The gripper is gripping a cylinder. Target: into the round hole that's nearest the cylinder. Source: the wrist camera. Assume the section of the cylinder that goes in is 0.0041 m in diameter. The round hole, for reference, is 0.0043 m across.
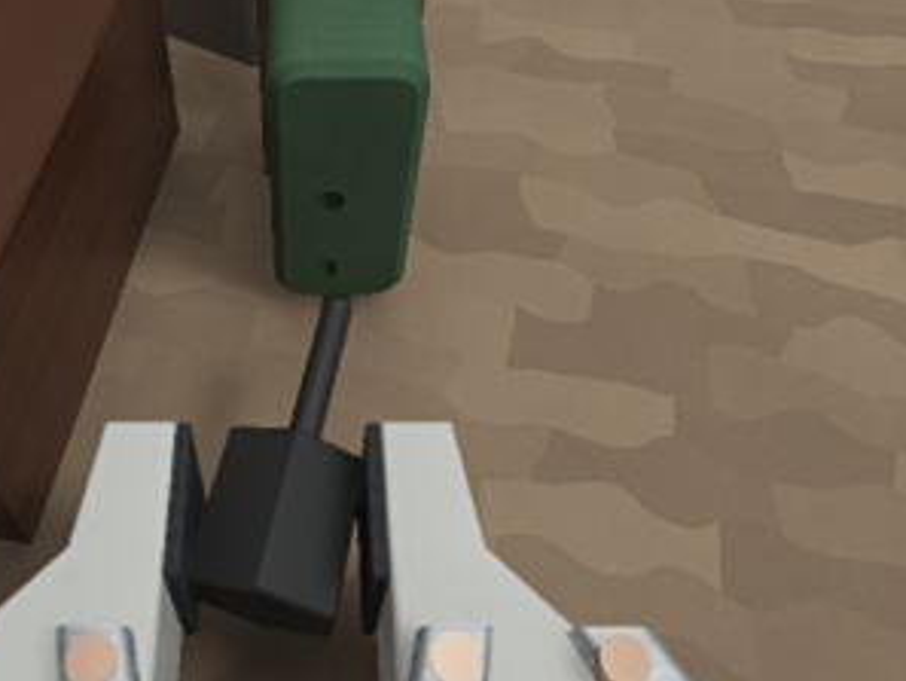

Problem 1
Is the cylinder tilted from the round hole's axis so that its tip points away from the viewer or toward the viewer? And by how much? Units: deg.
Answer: toward, 3 degrees
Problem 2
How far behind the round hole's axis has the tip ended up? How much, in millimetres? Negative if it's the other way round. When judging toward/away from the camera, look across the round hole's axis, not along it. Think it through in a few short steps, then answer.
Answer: Tip at (338, 304), round hole at (330, 201)
Gap along the axis ≈ 17.3 mm
Pushed straight in, it lands at (335, 201)
Its miss has a component of 0.2 px away from the viewer
Scale that way ≈ 4.36 px/mm
Offset = 0.2 / 4.36 = 0.0 mm
Answer: 0.0
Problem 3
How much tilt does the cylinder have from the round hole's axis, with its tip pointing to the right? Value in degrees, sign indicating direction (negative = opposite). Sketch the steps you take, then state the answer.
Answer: Tip at (338, 304)
30 mm back along its center line: (278, 534)
If it were straight, that would be at (346, 537)
The difference has a component of 68.5 px to the left
At about 8.97 px/mm, that's 68.5 / 8.97 = 7.6 mm
Its back end leans asin(7.6 / 30) = 15° that way, so its tip points to the right
Answer: 15
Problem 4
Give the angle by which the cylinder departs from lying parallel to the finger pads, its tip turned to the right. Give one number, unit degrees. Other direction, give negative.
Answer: 15
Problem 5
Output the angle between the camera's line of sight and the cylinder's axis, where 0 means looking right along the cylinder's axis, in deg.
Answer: 62 degrees
